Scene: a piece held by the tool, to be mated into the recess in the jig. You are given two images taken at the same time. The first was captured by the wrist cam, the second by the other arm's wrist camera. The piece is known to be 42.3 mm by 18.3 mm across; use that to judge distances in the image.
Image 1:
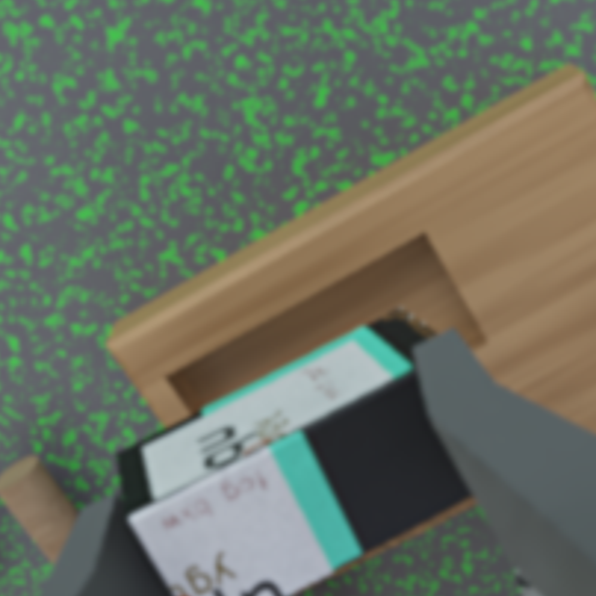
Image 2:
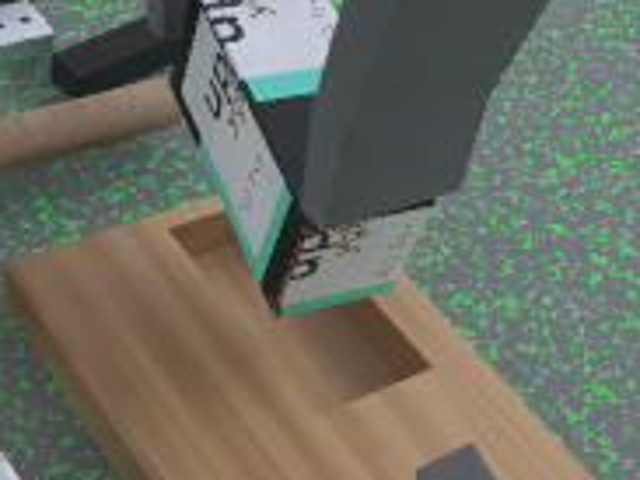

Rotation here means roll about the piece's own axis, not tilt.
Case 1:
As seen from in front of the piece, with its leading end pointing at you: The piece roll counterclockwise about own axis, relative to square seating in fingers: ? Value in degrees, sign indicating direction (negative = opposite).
5

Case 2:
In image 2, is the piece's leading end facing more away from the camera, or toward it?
away
